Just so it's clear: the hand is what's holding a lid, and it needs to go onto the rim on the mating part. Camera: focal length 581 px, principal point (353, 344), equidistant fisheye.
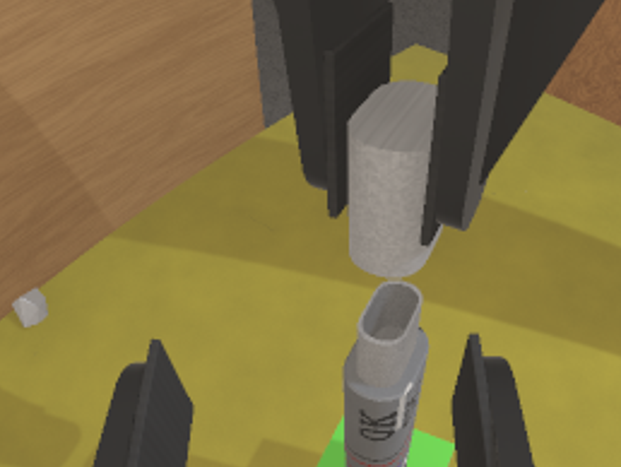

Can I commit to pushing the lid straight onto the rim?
Yes. It's lined up and straight, so push it straight on.
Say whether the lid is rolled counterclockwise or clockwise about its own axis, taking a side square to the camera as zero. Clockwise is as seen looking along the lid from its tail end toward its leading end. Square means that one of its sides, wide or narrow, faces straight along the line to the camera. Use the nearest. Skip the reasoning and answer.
Clockwise
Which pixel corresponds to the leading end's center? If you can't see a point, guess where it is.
(397, 235)
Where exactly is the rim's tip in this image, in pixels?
(390, 311)
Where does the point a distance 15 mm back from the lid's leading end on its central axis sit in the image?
(401, 174)
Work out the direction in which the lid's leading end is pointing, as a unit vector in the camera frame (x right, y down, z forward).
[0.00, 0.59, 0.81]
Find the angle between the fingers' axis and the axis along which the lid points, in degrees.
0.0
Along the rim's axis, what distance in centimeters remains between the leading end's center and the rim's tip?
2.29 cm
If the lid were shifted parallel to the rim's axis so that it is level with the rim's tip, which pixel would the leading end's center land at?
(390, 311)
